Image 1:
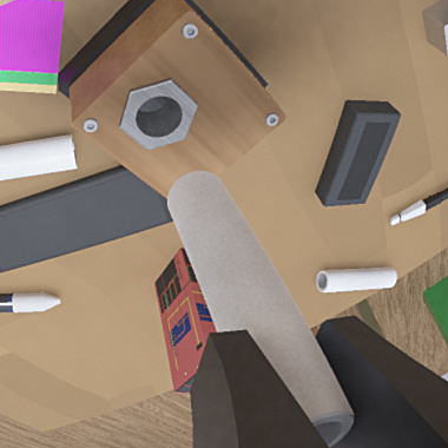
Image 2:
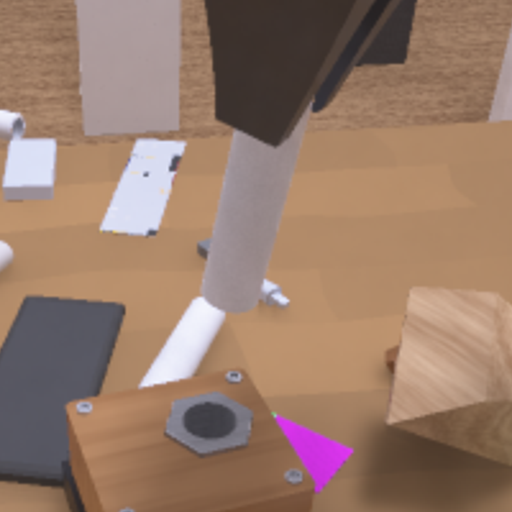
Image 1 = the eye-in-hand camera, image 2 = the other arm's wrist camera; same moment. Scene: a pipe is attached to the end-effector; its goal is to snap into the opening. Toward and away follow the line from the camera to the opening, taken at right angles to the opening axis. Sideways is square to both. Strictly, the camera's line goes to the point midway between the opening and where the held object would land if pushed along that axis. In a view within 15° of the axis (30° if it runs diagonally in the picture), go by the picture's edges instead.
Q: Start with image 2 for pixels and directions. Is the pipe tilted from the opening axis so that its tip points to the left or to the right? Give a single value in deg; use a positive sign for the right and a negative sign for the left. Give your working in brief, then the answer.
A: Tip at [230, 293]
30 mm back along its center line: [252, 202]
If it were straight, that would be at [236, 195]
The difference has a component of 16.2 px to the right
At about 3.94 px/mm, that's 16.2 / 3.94 = 4.1 mm
Its tail end leans asin(4.1 / 30) = 8° that way, so its tip points to the left
Final answer: -8

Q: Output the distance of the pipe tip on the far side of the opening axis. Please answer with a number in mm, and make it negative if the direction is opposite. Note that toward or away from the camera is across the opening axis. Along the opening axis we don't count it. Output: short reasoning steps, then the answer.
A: Image 2: tip at [230, 293], opening at [209, 420]
Image 1: tip at [196, 197], opening at [159, 117]
Let g be the gap along the axis, d the offset away from image 2's camera, and s the offset to the right in image 2
s ≈ 3.8 mm
In image 2 it looks 35.4 mm out along the axis: 0.75 g + 0.67 d - 0.01 s = 35.4
In image 1 it looks 1.8 mm across the axis (right is positive): -1.0 d - 0.02 s = 1.8
Solving: g = 48.9 mm, d = -1.9 mm
Final answer: -1.9

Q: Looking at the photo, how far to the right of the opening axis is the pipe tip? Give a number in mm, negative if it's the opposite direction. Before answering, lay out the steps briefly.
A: Tip at [230, 293], opening at [209, 420]
Gap along the axis ≈ 49.3 mm
Pushed straight in, it lands at [221, 425]
Its miss has a component of 12.2 px to the right
Scale that way ≈ 3.19 px/mm
Offset = 12.2 / 3.19 = 3.8 mm
Final answer: +3.8

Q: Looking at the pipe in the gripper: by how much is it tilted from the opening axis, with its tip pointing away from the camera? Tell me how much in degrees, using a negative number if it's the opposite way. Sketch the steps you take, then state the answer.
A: Tip at [230, 293]
30 mm back along its center line: [252, 202]
If it were straight, that would be at [236, 195]
The difference has a component of 4.6 px nearer to the camera
At about 1.89 px/mm, that's 4.6 / 1.89 = 2.4 mm
Its tail end leans asin(2.4 / 30) = 5° that way, so its tip points further from the camera
Final answer: +5

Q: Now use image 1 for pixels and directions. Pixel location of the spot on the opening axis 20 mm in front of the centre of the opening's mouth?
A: [171, 148]

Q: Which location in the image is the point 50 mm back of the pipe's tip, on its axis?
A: [264, 335]

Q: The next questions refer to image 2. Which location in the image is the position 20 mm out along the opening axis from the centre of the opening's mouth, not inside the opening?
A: [212, 370]

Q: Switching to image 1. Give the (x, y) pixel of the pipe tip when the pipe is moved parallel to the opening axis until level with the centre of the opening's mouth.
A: [160, 106]

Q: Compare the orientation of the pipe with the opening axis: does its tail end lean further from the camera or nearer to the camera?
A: Nearer

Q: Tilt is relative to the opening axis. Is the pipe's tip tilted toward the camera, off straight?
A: No.

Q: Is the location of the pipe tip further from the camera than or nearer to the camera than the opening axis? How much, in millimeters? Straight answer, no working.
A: Nearer, 3.9 mm

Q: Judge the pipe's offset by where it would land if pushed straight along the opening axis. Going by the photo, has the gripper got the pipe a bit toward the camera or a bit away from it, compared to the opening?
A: A bit toward the camera, 3.9 mm.

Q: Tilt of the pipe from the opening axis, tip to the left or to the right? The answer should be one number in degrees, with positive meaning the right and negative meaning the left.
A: -5

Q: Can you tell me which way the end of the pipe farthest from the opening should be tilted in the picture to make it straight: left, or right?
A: Left
